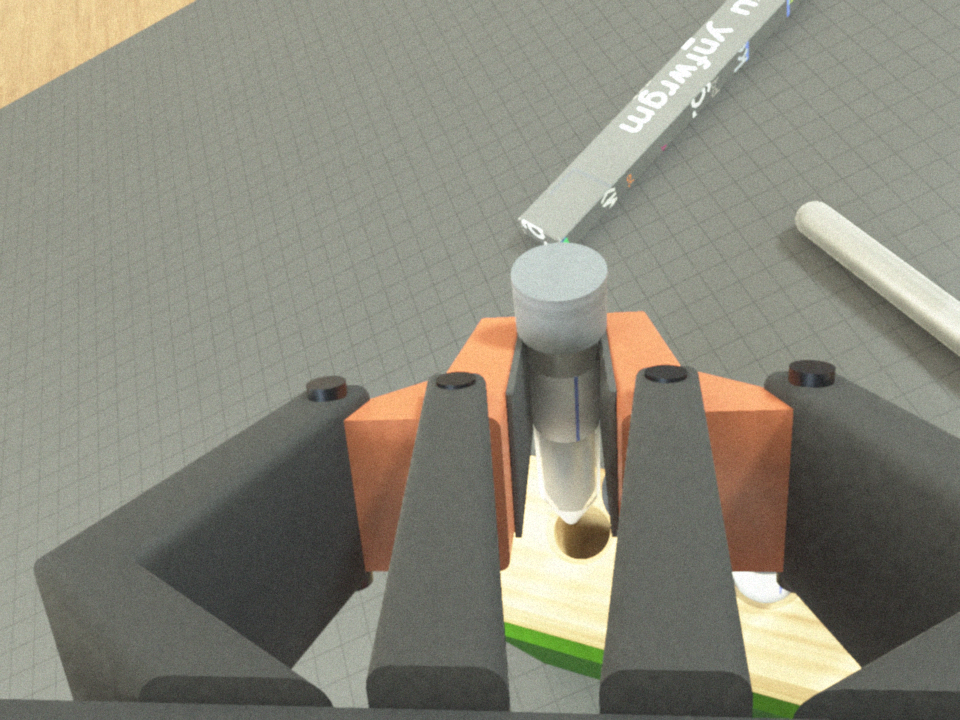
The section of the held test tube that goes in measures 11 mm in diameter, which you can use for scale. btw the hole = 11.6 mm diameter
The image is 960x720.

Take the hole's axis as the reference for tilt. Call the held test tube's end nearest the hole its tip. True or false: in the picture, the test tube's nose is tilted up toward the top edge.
False
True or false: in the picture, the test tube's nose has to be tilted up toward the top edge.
True
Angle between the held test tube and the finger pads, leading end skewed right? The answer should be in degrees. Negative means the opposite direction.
0.0
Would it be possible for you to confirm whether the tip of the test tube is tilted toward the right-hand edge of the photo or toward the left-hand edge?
It is tilted toward the left-hand edge.
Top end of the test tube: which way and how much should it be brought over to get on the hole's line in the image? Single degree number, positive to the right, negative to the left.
-11.2°
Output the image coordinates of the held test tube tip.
(571, 517)
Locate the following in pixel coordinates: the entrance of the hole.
(580, 528)
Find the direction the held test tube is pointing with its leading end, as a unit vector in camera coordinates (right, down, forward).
[0.11, 0.72, 0.69]
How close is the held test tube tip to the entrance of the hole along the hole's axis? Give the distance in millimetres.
7.4 mm
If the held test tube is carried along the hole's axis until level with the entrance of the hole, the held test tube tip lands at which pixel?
(579, 528)
